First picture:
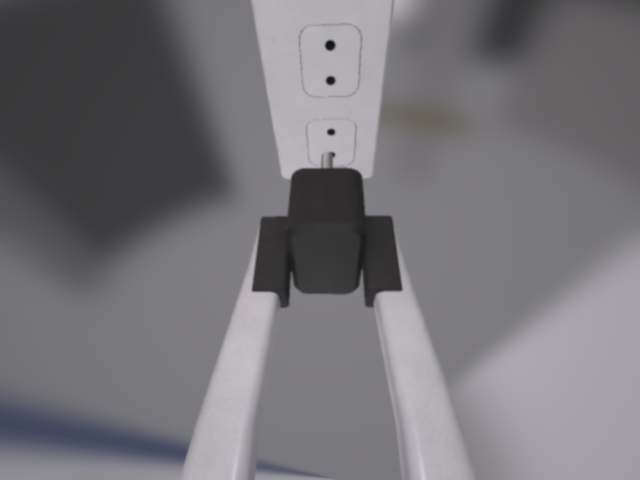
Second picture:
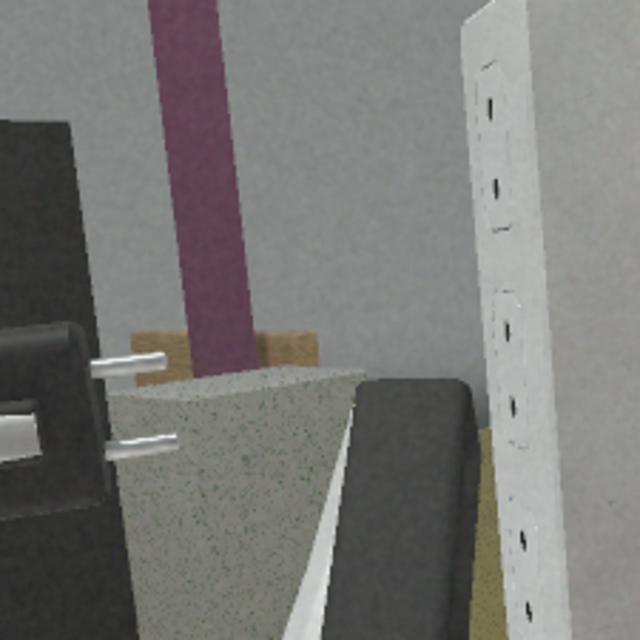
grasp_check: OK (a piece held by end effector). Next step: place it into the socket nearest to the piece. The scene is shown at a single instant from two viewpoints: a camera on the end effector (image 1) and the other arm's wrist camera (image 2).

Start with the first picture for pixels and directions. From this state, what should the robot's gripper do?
Tilt the piece's back end 2° away from the viewer, pivoting on its tip. Shift the piece 1.1 mm to the right. Then slide it straight in.
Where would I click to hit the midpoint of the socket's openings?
(330, 63)
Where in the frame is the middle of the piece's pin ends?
(327, 174)
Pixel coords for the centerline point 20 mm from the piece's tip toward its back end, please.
(326, 212)
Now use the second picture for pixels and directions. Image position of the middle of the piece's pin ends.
(173, 400)
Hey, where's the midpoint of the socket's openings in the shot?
(510, 369)
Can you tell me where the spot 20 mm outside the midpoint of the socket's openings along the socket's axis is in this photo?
(430, 376)
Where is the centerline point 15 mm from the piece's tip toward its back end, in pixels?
(105, 409)
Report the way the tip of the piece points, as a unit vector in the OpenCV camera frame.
[0.95, -0.15, 0.28]
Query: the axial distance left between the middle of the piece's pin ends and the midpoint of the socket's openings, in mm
80.6
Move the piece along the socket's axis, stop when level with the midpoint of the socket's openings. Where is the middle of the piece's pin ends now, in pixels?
(511, 368)
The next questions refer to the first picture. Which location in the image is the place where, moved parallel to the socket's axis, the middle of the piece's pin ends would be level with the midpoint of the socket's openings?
(328, 64)
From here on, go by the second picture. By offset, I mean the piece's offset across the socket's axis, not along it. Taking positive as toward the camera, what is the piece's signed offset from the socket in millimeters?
+1.2 mm
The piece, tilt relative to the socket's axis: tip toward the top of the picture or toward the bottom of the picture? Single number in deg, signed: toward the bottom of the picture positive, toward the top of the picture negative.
-2
